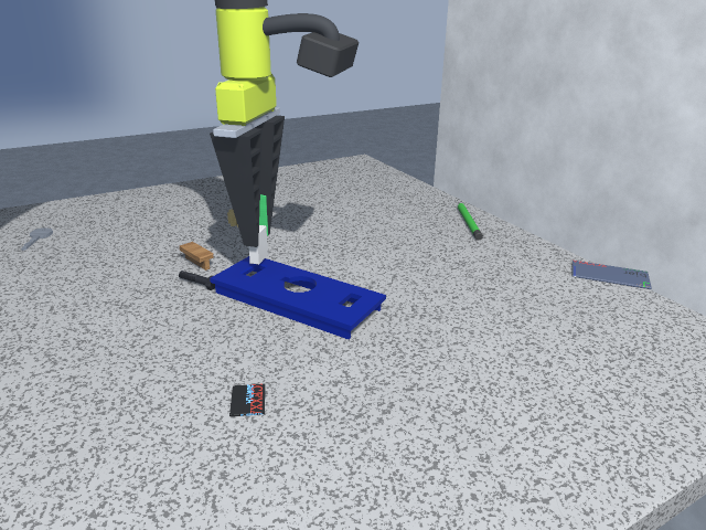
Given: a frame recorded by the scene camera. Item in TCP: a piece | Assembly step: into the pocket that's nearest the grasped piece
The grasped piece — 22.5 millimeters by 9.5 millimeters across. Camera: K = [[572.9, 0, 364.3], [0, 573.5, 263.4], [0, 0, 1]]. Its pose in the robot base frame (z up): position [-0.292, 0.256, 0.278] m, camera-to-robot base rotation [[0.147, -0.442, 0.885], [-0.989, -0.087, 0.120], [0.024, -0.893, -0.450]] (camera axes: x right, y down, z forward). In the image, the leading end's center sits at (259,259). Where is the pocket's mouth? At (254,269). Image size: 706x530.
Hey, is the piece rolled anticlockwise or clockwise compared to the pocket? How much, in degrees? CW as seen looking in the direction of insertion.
16° anticlockwise
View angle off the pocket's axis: 63°

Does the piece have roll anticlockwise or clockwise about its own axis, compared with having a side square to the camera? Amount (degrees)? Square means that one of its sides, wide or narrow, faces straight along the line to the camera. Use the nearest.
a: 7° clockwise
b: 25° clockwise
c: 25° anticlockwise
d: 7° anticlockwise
b

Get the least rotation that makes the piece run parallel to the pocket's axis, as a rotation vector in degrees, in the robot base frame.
[0, 0, 0]
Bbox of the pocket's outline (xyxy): [241, 263, 266, 275]

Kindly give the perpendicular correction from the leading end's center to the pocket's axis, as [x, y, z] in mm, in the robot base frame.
[-13.1, 1.4, 0.0]

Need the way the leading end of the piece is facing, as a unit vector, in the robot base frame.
[0.00, 0.00, -1.00]
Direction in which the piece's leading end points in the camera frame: [-0.02, 0.89, 0.45]

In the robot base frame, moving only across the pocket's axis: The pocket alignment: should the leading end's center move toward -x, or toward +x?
-x
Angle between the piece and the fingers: 0°
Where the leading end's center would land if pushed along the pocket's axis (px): (259,263)
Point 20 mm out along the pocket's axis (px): (252,251)

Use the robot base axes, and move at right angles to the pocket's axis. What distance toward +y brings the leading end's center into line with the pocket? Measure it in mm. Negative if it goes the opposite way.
+1.4

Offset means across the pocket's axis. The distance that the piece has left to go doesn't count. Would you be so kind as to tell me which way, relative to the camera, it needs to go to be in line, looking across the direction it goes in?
Toward the camera

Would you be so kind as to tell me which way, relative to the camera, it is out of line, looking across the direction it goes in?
Away from the camera
